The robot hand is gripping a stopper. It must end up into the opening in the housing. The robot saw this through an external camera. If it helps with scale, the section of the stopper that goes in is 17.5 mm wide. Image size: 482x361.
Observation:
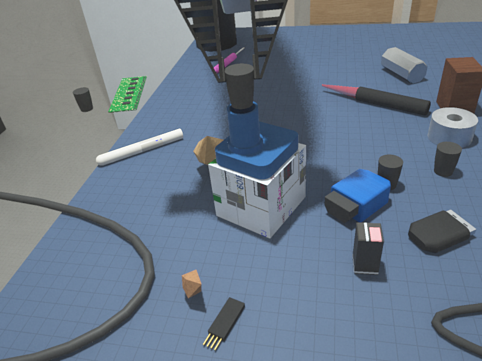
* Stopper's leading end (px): [242, 103]
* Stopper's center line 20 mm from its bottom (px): [239, 75]
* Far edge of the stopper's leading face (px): [241, 98]
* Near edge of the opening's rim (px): [242, 113]
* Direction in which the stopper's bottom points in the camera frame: [0.08, 0.79, 0.61]
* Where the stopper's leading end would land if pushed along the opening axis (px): [242, 106]
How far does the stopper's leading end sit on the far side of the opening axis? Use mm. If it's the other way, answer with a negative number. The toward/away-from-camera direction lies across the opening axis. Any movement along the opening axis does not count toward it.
1.1
